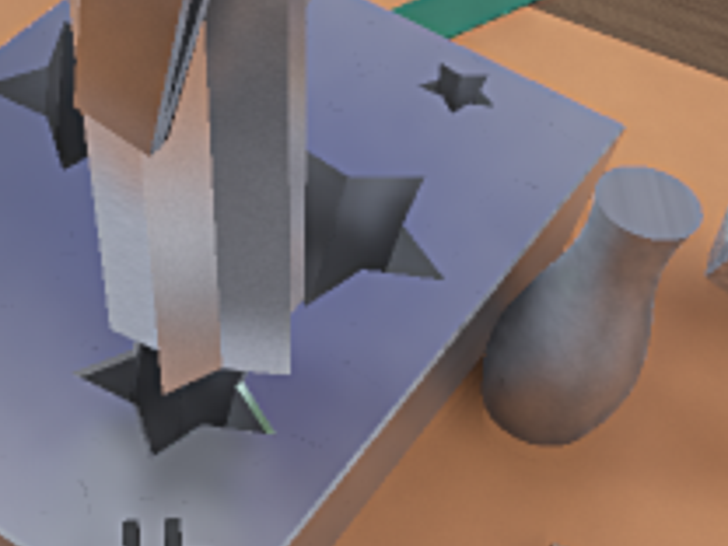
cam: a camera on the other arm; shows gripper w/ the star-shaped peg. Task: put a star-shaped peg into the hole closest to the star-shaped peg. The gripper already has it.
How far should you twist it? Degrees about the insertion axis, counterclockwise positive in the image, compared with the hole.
+12
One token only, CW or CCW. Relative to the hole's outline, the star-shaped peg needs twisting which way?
CCW
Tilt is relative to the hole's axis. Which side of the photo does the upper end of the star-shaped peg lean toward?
The left.
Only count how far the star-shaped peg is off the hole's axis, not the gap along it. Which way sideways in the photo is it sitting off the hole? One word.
right
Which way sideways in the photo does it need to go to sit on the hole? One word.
left
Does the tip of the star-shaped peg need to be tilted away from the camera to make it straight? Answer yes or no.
yes
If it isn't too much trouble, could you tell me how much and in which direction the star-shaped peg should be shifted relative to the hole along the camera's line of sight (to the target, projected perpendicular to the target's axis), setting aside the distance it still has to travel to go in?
3 mm away from the camera
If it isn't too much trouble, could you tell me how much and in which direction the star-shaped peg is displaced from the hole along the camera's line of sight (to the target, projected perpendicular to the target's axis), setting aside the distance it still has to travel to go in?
3 mm toward the camera
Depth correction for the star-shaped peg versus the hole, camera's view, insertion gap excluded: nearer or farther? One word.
farther
